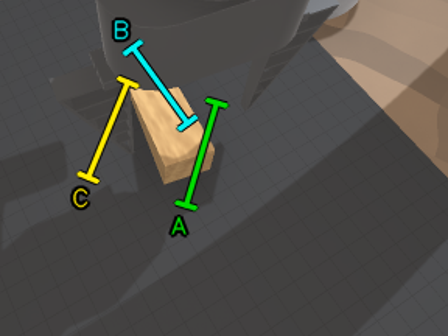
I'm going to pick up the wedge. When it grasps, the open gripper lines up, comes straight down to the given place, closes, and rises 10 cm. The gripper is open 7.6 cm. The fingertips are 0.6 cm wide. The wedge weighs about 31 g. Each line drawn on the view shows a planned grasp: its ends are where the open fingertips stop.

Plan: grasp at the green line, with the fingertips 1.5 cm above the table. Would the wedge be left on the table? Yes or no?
Yes
